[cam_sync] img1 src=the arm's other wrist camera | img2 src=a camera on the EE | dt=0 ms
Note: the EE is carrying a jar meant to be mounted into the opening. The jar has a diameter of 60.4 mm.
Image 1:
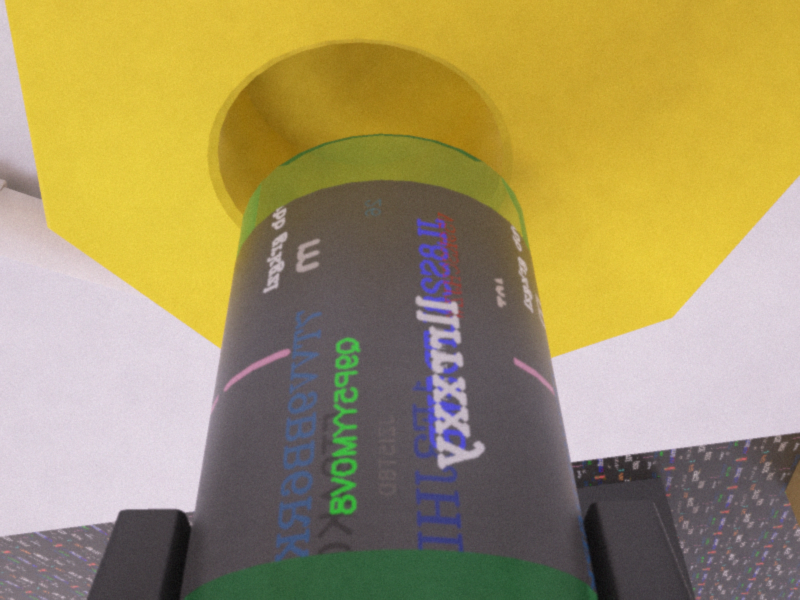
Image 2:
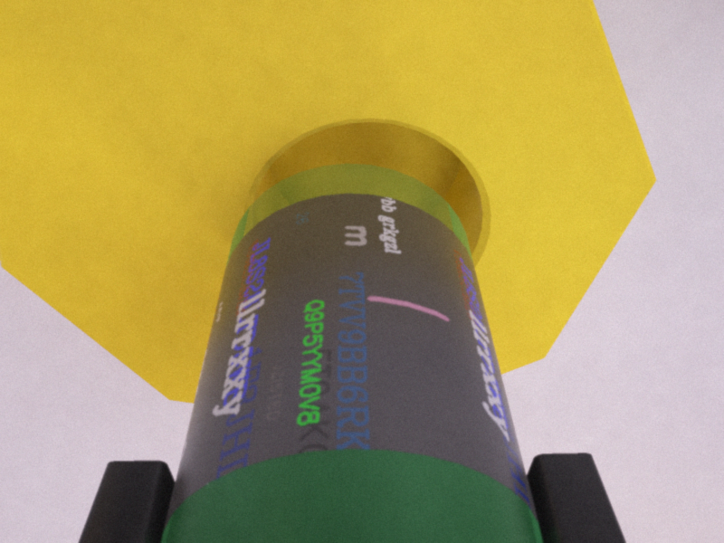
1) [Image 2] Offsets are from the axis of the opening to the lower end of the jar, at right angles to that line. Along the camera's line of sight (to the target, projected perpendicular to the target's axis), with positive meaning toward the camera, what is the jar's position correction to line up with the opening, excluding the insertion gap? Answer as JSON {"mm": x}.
{"mm": -3}
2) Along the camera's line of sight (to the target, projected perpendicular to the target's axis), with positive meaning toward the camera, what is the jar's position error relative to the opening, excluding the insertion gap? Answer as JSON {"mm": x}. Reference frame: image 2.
{"mm": 3}
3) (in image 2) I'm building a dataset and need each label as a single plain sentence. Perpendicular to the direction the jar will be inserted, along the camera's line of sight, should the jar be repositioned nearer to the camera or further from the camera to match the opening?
It should be repositioned further from the camera.
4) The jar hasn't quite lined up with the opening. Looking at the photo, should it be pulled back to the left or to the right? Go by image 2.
It should be pulled back to the right.
